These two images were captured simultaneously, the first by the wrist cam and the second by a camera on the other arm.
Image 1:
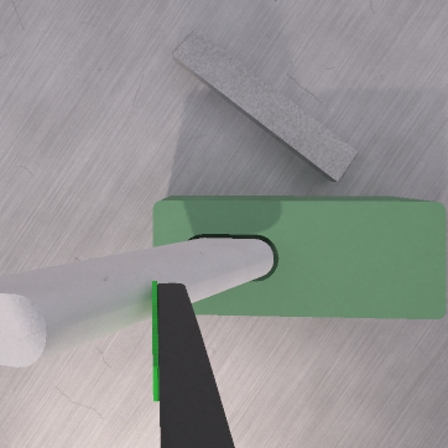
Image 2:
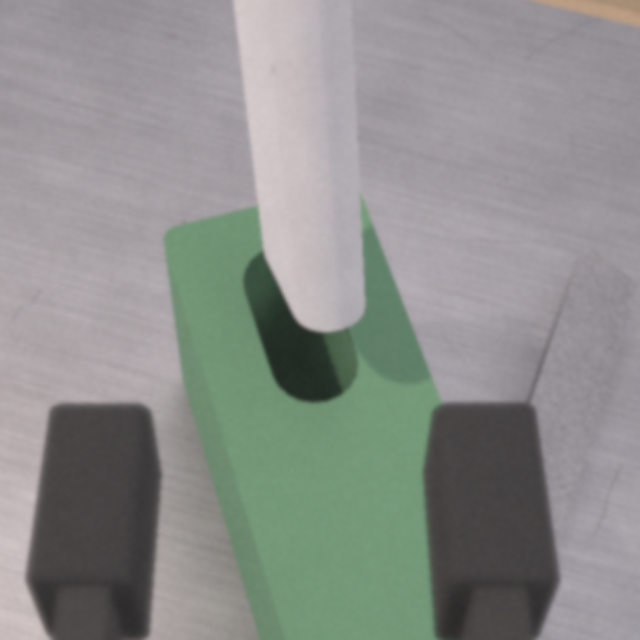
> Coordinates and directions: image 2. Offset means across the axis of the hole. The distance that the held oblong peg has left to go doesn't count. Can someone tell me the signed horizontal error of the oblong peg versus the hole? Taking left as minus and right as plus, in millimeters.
+1.7 mm

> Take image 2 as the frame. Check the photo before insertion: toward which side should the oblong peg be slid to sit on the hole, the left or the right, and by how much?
The left, 1.7 mm

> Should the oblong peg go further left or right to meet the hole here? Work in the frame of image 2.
left

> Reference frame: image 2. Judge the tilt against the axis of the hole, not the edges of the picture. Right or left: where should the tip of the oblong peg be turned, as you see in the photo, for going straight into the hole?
left

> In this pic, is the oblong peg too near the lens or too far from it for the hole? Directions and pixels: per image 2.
Too far

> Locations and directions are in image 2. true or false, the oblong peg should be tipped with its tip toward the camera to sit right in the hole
false

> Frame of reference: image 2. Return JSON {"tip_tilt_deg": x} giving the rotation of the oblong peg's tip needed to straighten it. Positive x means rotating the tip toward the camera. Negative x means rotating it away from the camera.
{"tip_tilt_deg": -20}

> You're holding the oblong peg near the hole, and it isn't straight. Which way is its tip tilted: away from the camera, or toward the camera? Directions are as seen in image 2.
toward
